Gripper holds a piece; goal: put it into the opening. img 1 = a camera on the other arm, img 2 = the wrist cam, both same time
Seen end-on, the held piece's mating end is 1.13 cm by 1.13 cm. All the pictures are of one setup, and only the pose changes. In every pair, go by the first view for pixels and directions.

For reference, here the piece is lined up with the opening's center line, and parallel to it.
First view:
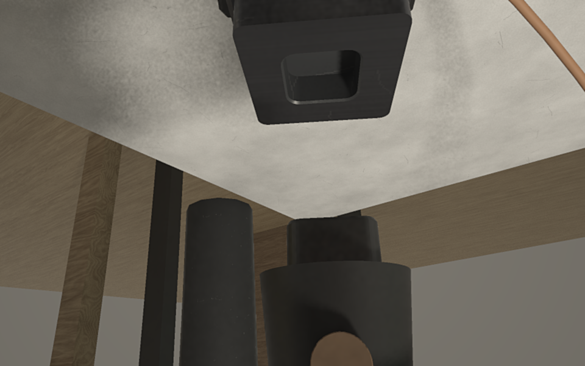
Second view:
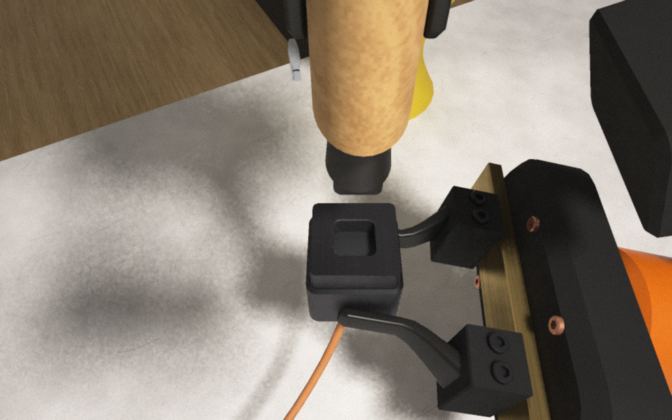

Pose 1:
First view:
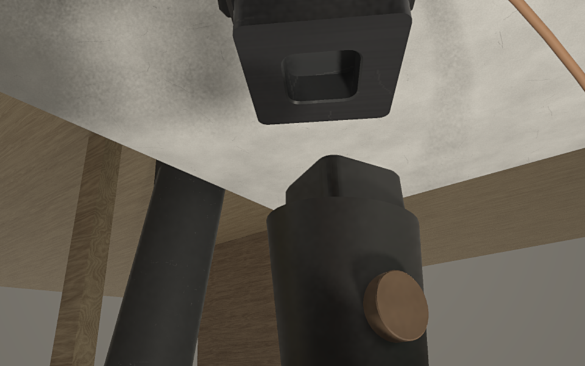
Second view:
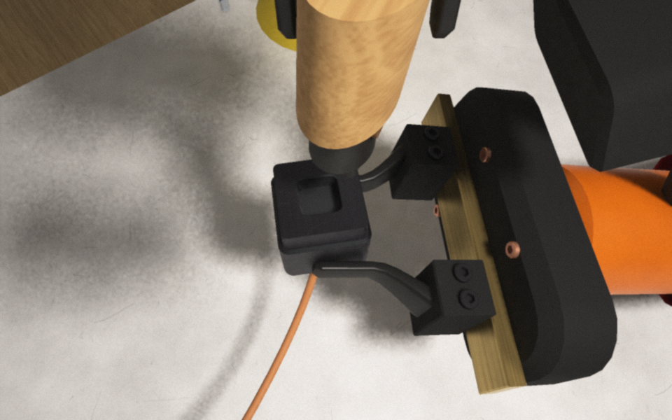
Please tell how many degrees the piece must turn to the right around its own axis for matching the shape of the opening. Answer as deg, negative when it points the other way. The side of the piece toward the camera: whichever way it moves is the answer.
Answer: -33

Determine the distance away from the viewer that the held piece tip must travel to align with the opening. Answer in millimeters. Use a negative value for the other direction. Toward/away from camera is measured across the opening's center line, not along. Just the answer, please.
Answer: +5.3
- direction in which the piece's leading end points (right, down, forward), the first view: [-0.02, -0.88, 0.48]

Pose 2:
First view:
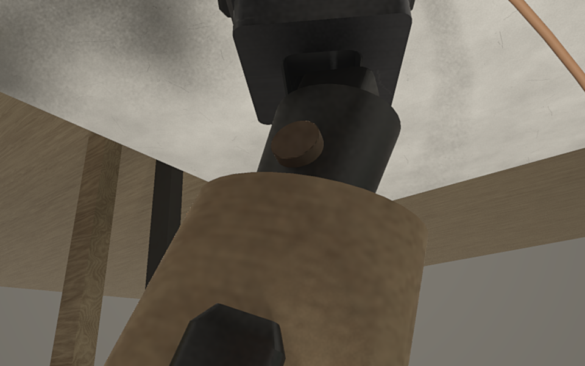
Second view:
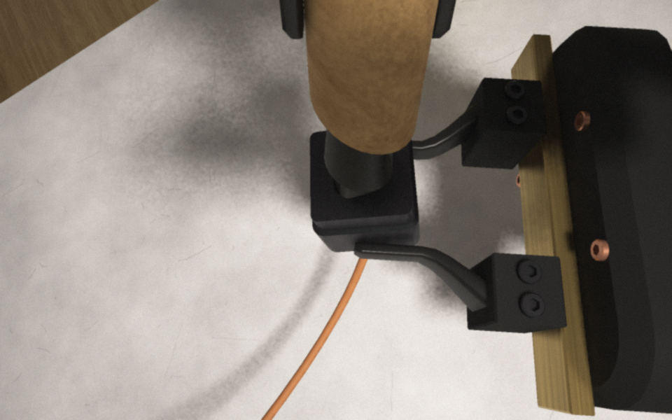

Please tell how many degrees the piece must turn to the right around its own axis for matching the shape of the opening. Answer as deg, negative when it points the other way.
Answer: +18
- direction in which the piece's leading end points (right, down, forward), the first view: [0.32, -0.79, 0.52]

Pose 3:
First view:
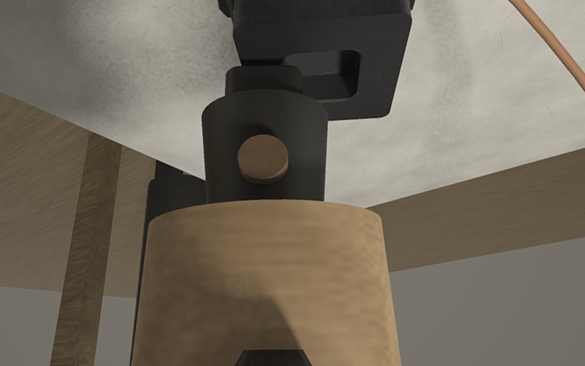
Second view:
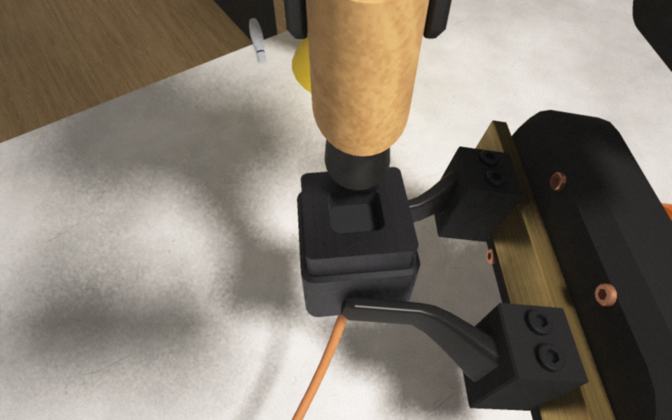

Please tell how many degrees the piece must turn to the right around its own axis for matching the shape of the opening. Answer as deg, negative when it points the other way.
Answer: -6

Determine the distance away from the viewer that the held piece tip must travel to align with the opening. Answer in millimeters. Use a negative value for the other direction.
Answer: +0.4
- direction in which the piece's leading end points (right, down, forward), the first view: [-0.04, -0.91, 0.41]

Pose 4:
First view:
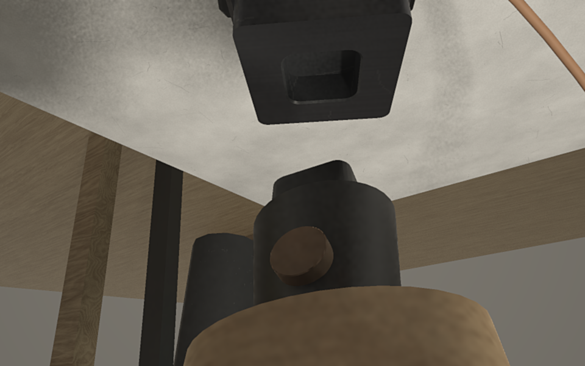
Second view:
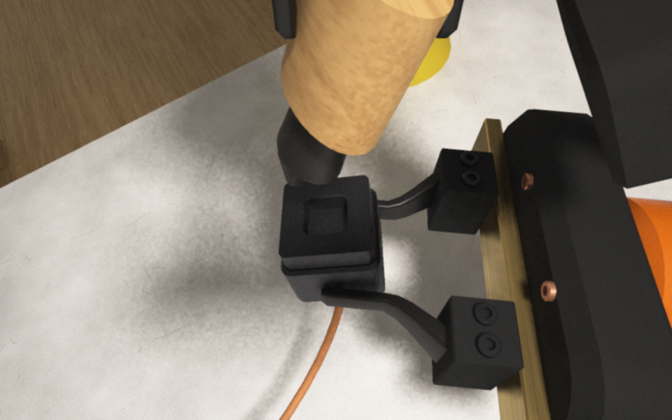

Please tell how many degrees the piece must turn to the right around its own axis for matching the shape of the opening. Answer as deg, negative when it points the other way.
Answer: +19

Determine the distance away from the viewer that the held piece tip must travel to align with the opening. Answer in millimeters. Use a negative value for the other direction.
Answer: -1.5
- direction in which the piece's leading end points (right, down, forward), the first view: [0.03, -0.64, 0.77]
